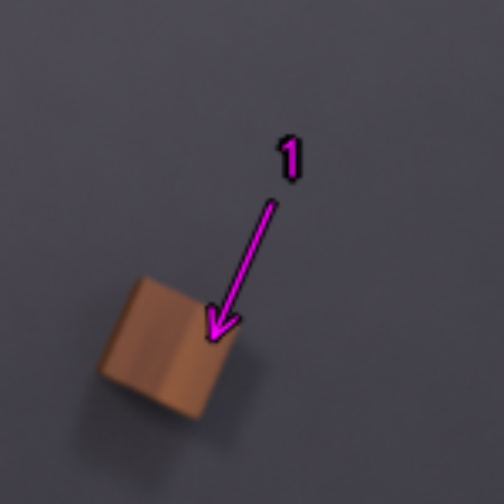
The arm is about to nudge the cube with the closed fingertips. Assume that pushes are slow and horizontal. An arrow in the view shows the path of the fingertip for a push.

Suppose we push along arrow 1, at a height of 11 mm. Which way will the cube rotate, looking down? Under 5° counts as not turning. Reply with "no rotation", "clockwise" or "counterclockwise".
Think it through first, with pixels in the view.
The push goes from [271, 203] to [213, 337].
In the view, it goes mostly down.
The center of mass is at [164, 347].
The push's line passes right of the center of mass.
Pushing down, right of the center of mass, turns it clockwise.
Answer: clockwise
